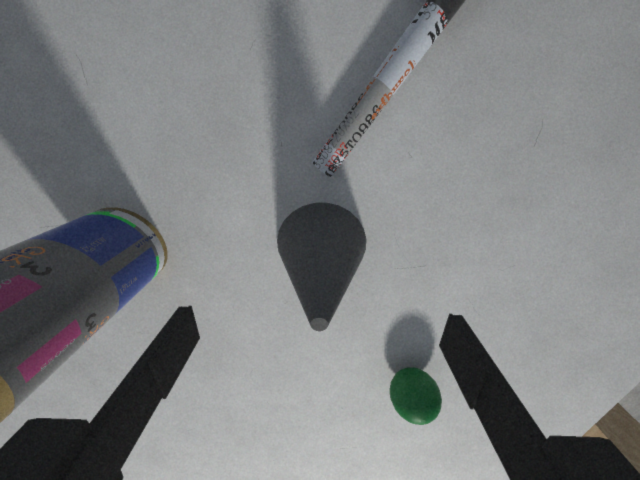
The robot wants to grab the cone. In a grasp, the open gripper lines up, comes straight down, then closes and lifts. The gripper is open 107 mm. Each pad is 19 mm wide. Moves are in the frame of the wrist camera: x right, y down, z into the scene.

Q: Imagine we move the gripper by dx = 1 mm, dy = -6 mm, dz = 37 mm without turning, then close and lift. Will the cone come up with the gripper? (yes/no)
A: yes

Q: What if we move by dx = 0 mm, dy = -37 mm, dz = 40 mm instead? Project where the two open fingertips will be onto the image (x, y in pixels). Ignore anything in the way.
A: (229, 238) and (410, 243)

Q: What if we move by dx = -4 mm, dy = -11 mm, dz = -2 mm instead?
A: (183, 296) and (436, 304)
